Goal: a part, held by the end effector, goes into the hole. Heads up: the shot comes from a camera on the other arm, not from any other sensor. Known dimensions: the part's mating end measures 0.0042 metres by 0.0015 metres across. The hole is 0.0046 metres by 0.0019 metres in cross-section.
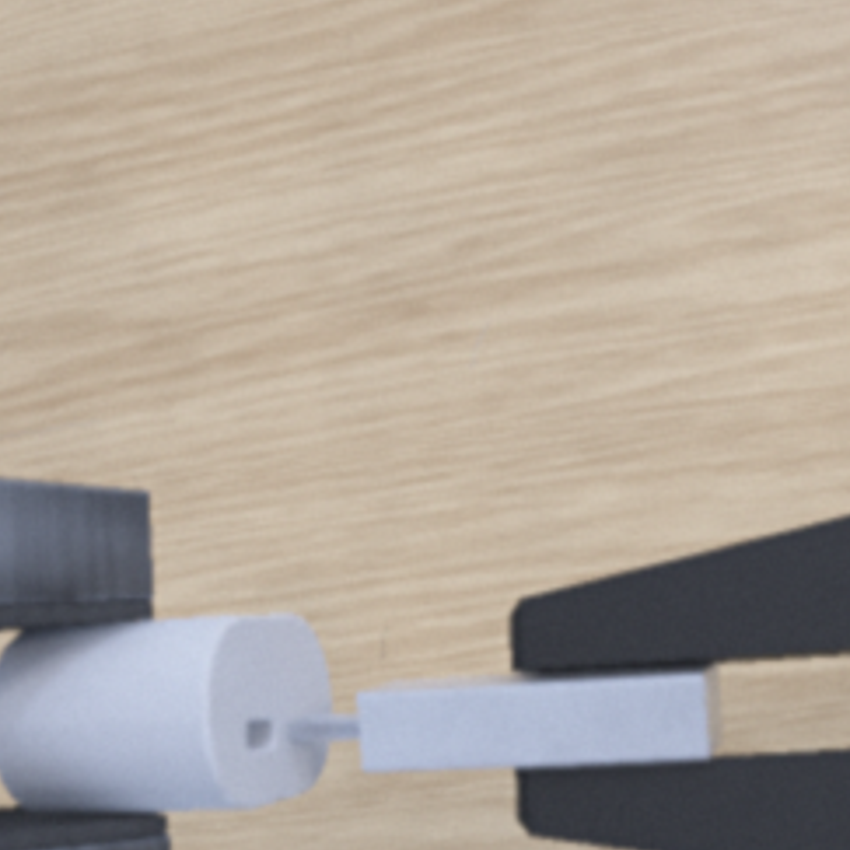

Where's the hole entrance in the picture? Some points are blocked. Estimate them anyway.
(261, 734)
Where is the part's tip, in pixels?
(298, 728)
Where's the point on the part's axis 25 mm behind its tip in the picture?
(657, 711)
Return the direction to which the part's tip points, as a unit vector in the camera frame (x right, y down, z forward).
[-0.96, 0.07, 0.29]
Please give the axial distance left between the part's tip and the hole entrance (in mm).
0.2 mm
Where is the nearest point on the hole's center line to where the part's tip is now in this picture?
(263, 734)
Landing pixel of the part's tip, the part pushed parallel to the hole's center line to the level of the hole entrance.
(296, 728)
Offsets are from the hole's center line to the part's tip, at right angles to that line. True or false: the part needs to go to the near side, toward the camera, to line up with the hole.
True
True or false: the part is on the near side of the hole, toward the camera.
False
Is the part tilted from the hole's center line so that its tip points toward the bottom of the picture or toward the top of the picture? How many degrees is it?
0°
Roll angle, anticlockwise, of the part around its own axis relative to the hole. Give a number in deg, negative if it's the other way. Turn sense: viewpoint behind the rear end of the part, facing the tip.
3
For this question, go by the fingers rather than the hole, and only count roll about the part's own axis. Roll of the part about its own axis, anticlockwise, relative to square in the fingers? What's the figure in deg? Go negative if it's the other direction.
8
